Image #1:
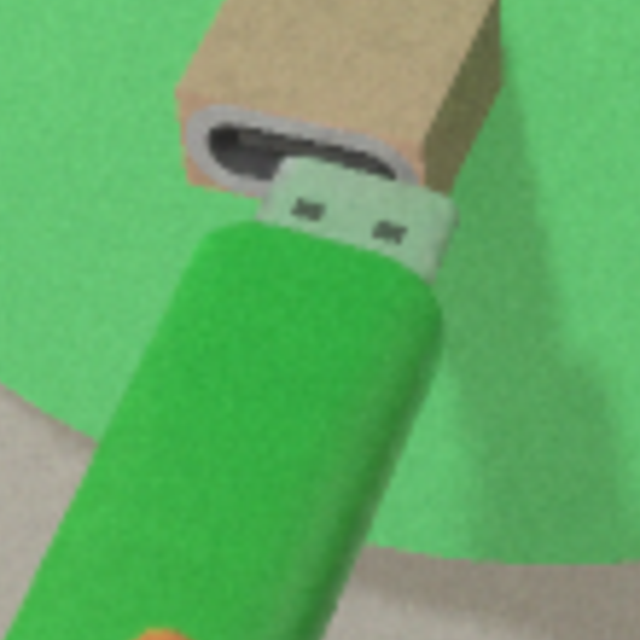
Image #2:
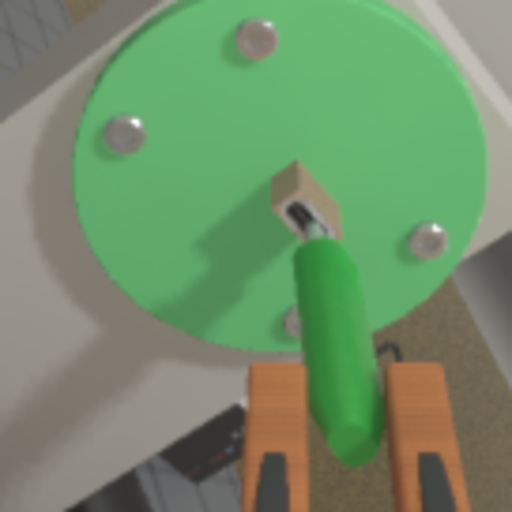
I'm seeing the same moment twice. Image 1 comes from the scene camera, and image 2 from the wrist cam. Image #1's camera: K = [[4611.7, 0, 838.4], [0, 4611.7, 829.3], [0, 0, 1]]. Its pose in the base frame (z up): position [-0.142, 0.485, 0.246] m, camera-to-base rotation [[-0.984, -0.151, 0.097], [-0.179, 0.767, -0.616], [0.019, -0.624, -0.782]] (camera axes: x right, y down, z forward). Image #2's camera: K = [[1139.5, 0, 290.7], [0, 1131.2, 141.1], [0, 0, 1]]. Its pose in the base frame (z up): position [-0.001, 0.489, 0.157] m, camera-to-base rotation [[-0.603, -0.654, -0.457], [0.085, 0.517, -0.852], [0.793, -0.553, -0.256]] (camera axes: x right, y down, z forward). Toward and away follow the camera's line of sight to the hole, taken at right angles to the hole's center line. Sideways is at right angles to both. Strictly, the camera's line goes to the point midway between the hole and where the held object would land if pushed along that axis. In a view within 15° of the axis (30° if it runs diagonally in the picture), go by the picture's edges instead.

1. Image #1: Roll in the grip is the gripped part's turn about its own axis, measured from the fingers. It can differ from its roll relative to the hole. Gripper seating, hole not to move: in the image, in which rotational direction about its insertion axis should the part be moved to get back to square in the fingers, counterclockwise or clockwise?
Clockwise
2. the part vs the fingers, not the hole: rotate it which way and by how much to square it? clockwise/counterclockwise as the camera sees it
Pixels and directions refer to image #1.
clockwise, 31.5°
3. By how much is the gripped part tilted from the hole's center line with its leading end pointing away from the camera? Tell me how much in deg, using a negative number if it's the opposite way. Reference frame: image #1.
1.6
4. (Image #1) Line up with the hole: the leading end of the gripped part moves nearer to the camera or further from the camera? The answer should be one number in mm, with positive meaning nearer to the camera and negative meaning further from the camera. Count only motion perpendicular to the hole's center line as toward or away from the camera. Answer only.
-1
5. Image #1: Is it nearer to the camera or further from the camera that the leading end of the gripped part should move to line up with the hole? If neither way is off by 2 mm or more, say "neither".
neither
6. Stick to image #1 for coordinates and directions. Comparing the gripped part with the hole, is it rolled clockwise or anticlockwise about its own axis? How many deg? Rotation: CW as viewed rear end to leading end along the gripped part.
clockwise, 6.0°
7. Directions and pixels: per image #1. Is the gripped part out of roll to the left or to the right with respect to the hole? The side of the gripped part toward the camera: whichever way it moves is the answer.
right
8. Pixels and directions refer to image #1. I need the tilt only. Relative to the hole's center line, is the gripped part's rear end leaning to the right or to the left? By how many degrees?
right, 1.6°
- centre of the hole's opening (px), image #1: (302, 163)
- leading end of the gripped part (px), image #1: (371, 191)
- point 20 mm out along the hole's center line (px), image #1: (135, 483)
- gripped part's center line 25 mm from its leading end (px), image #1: (183, 601)
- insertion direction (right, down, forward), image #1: [0.28, -0.75, 0.60]
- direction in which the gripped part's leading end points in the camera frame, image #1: [0.24, -0.75, 0.62]
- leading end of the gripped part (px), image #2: (321, 240)
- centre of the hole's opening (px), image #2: (307, 223)
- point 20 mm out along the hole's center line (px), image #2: (312, 294)
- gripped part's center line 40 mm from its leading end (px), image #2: (347, 409)
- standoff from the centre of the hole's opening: 1 mm
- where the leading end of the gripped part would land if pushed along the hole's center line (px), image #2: (321, 237)
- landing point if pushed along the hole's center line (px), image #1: (377, 177)
